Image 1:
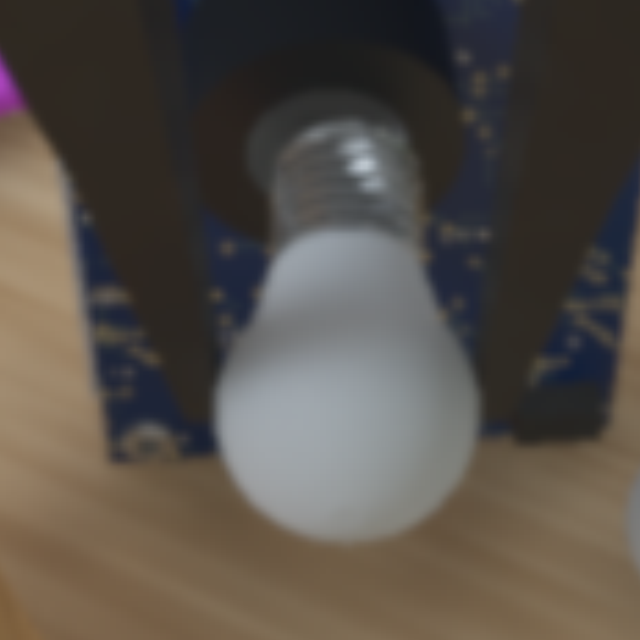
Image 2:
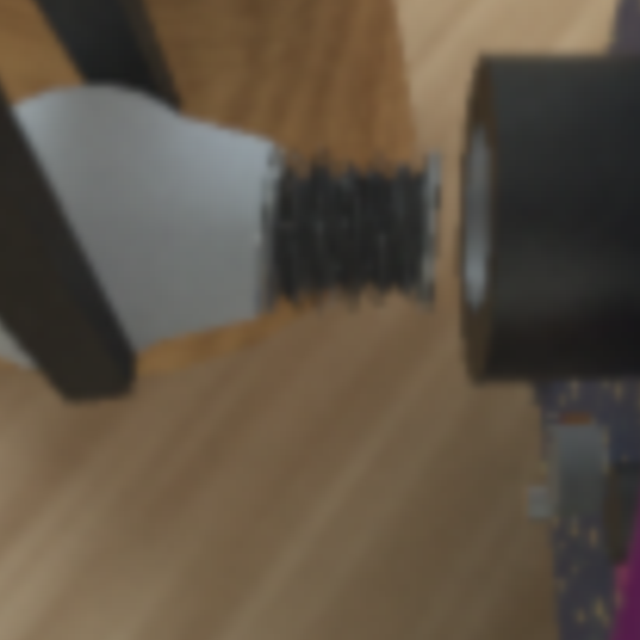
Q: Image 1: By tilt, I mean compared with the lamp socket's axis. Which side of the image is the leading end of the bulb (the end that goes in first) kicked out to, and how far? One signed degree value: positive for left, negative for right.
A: -5°

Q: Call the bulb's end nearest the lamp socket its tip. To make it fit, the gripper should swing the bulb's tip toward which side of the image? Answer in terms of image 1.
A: Left

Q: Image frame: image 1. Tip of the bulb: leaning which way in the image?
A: Right

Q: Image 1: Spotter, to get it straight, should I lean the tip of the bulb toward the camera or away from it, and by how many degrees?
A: Away from the camera, 3°

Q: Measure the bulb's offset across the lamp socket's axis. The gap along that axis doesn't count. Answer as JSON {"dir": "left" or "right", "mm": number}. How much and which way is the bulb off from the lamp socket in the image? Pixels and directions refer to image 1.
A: {"dir": "right", "mm": 1.8}

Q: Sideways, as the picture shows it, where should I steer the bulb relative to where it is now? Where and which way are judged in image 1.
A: Further left

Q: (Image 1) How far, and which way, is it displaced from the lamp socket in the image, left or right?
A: 1.8 mm right
